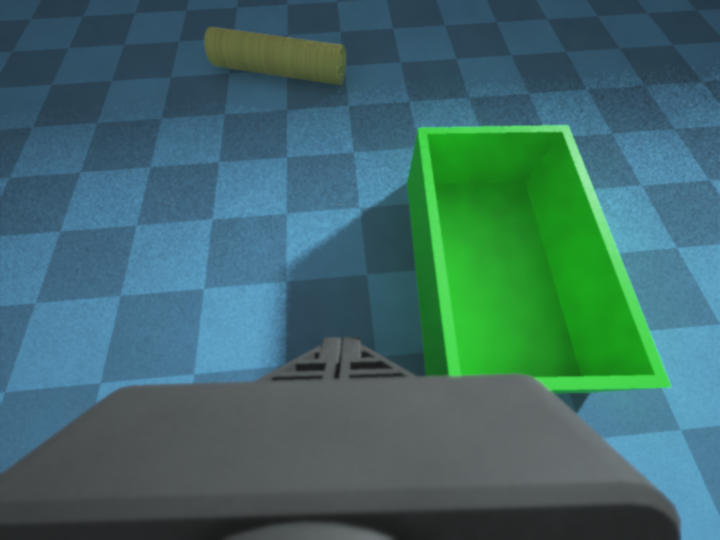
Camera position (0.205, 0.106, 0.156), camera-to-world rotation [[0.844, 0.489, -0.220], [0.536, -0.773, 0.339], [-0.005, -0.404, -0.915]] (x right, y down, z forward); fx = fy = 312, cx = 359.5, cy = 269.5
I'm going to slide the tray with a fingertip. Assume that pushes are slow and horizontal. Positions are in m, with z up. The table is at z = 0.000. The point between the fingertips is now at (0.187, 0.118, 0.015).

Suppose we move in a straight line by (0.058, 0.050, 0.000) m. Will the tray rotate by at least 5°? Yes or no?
Yes
